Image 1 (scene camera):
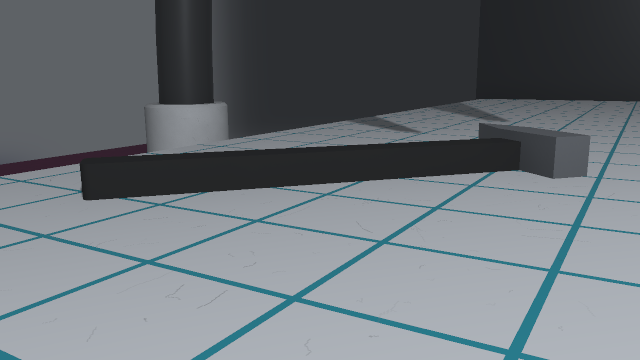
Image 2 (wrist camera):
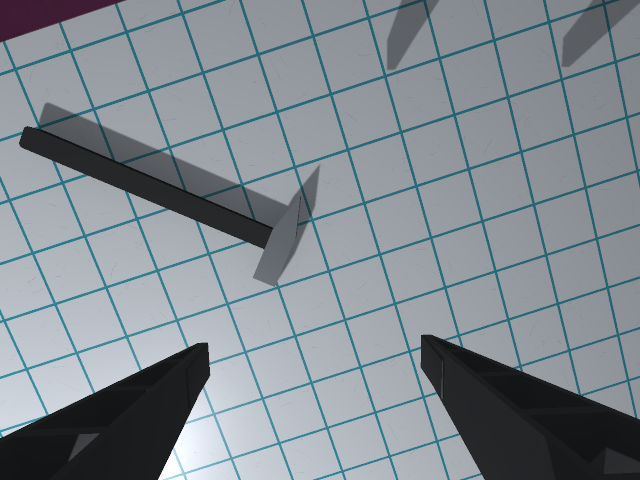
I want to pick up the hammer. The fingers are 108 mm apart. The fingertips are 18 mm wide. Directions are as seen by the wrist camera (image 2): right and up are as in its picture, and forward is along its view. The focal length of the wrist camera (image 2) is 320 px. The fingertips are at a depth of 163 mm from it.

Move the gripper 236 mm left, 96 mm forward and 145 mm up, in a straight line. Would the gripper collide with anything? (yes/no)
no

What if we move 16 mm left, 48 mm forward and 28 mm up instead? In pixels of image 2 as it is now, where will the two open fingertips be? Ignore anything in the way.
(209, 289) and (373, 283)

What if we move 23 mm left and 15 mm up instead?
(164, 328) and (376, 321)

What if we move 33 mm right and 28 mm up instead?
(275, 304) and (485, 297)

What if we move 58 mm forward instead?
(238, 327) and (394, 322)

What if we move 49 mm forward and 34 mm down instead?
(234, 383) and (397, 377)

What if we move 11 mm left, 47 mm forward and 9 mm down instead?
(216, 346) and (381, 340)

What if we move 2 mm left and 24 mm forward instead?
(219, 343) and (403, 336)

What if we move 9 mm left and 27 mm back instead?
(165, 382) and (419, 372)
